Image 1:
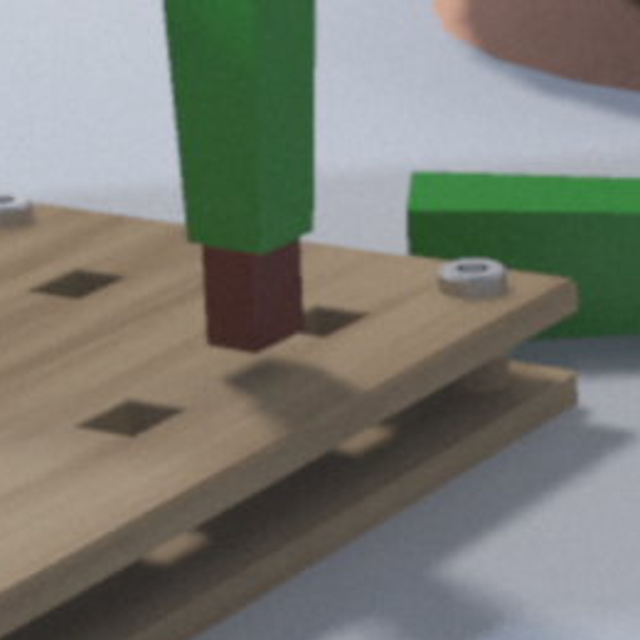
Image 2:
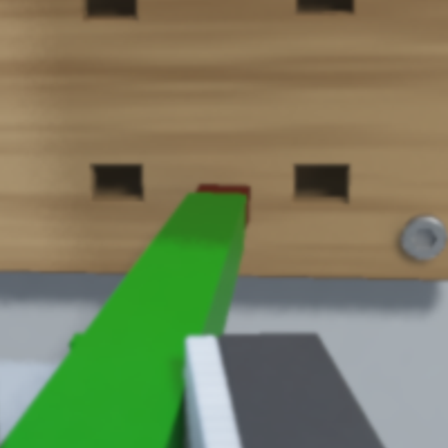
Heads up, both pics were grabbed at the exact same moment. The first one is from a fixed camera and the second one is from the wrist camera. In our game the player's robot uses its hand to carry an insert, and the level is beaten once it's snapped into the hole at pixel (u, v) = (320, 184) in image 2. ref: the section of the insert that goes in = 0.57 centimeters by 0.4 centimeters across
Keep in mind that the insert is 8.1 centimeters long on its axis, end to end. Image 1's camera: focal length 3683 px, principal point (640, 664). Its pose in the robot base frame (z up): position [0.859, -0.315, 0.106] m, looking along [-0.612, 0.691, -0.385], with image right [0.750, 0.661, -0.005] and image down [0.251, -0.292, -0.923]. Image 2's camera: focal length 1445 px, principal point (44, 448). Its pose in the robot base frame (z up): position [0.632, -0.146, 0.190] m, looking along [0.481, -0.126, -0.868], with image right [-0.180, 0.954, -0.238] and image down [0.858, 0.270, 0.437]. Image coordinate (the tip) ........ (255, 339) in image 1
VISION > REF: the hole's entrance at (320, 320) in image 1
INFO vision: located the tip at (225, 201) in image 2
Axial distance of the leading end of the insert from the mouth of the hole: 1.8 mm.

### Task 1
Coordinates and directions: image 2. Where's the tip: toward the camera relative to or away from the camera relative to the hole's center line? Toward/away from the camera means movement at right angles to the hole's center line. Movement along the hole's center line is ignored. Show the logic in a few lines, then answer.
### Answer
Image 2: tip at (225, 201), hole at (320, 184)
Image 1: tip at (255, 339), hole at (320, 320)
Let g be the gap along the axis, d the offset away from image 2's camera, and s the offset to the right in image 2
s ≈ -9.4 mm
In image 2 it looks 4.1 mm out along the axis: 0.28 g + 0.95 d + 0.1 s = 4.1
In image 1 it looks -1.1 mm out along the axis: 0.96 g - 0.23 d + 0.19 s = -1.1
Solving: g = 1.9 mm, d = 4.8 mm
So: away
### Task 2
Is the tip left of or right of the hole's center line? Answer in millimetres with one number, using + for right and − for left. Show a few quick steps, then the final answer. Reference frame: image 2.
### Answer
Tip at (225, 201), hole at (320, 184)
Gap along the axis ≈ 1.8 mm
Pushed straight in, it lands at (227, 196)
Its miss has a component of 83.9 px left
Scale that way ≈ 8.89 px/mm
Offset = 83.9 / 8.89 = 9.4 mm
So: -9.4
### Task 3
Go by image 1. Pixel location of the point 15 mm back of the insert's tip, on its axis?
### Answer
(245, 120)
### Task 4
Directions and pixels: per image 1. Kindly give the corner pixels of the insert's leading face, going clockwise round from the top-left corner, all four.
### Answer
(206, 346), (255, 323), (304, 332), (256, 355)
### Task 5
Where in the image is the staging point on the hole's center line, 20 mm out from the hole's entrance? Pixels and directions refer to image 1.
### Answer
(309, 37)
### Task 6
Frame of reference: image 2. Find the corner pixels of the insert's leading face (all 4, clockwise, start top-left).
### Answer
(200, 182), (251, 184), (249, 219), (199, 217)
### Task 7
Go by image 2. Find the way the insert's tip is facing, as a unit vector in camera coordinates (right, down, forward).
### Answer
[0.24, -0.44, 0.87]
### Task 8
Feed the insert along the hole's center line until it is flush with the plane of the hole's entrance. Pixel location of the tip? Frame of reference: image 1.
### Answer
(257, 365)
